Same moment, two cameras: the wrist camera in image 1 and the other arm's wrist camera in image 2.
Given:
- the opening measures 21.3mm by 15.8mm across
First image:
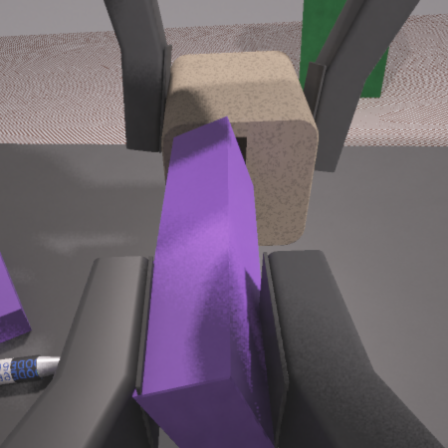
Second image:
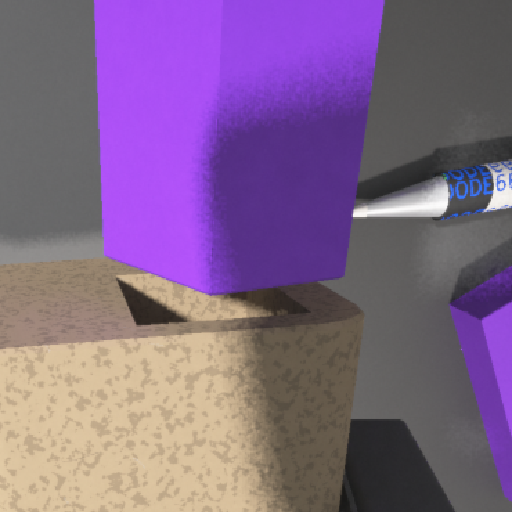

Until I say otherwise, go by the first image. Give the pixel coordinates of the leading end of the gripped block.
(215, 162)

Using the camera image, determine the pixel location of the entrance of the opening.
(215, 178)

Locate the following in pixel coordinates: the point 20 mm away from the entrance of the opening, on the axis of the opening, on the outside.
(216, 222)

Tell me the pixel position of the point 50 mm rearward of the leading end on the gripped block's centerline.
(211, 306)

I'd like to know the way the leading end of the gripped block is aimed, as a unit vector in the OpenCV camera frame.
[0.04, -0.74, 0.67]

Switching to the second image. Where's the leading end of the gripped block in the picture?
(214, 267)

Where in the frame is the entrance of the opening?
(200, 291)

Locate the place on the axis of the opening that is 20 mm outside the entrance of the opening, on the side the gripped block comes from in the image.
(201, 54)

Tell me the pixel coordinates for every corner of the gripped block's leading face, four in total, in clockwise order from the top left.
(104, 257), (218, 245), (343, 278), (209, 296)

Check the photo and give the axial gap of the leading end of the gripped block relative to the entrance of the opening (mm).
3.6 mm

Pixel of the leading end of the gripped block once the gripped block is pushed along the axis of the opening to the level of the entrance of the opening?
(214, 306)

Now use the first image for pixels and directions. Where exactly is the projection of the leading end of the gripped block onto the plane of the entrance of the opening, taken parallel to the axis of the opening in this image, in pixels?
(214, 155)

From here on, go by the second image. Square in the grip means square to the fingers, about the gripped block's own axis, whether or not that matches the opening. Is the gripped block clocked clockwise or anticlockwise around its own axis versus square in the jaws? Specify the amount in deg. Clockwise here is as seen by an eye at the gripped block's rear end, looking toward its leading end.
anticlockwise, 21°

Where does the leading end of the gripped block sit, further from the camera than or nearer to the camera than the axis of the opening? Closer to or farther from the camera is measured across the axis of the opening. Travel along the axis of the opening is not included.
nearer

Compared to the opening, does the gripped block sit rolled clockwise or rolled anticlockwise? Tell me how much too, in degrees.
anticlockwise, 21°

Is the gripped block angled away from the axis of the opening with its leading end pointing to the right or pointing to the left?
left

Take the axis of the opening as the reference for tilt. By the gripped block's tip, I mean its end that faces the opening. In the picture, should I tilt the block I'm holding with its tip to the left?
No

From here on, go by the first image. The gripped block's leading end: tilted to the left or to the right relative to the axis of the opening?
right

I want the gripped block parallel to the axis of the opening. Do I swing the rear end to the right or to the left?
right
